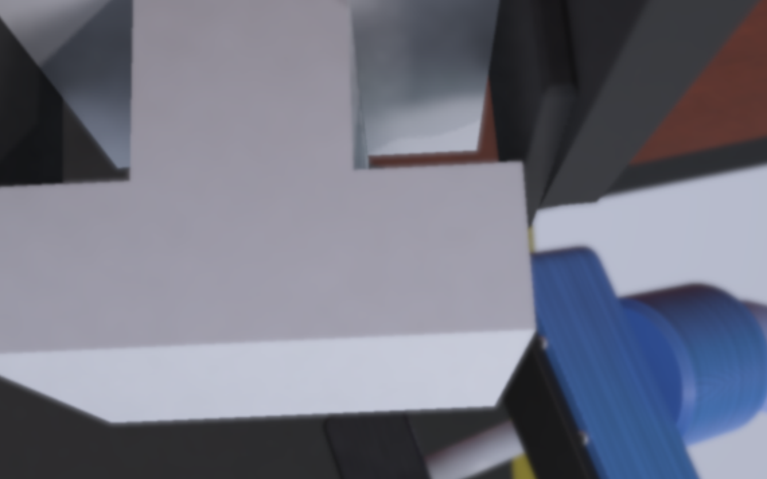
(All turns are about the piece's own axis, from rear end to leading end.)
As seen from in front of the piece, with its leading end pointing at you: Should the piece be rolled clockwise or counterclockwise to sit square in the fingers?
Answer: clockwise

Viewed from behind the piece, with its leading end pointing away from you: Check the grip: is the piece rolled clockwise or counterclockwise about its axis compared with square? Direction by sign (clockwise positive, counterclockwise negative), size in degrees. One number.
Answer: 2

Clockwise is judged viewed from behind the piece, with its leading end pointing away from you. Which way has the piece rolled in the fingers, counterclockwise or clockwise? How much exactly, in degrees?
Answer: clockwise, 2 degrees
